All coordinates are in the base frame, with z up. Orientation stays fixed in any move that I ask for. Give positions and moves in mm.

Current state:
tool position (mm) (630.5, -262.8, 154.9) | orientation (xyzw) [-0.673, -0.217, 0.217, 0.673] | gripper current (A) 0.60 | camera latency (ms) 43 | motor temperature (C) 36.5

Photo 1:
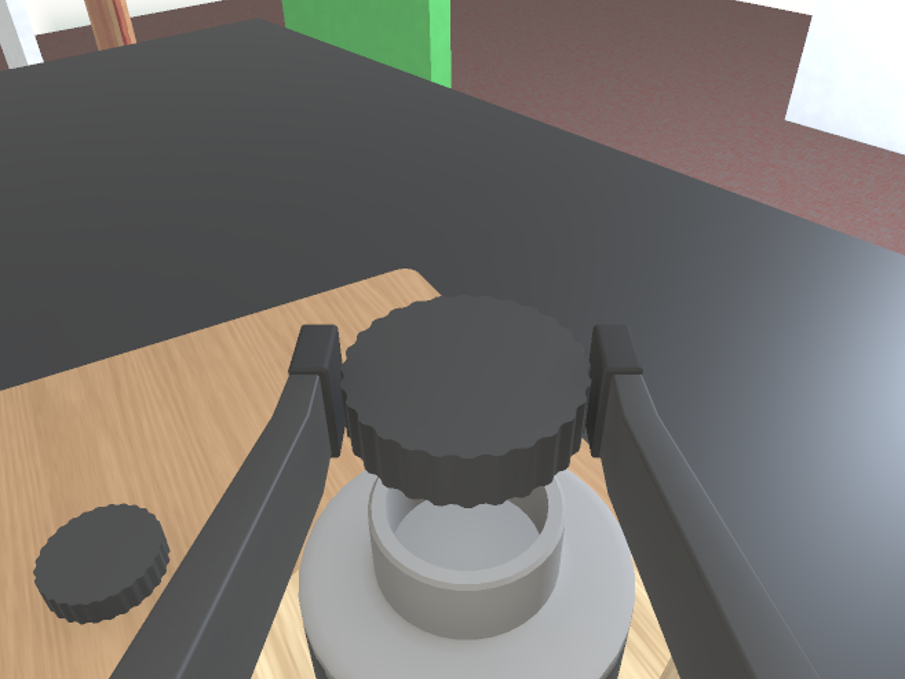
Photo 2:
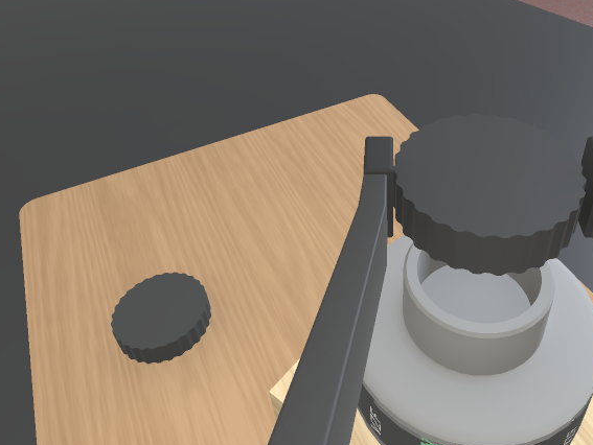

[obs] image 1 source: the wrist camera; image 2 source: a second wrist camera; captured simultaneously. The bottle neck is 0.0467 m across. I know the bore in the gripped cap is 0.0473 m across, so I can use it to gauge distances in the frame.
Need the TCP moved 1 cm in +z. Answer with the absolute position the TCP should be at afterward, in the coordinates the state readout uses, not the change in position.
(630.5, -262.8, 164.9)
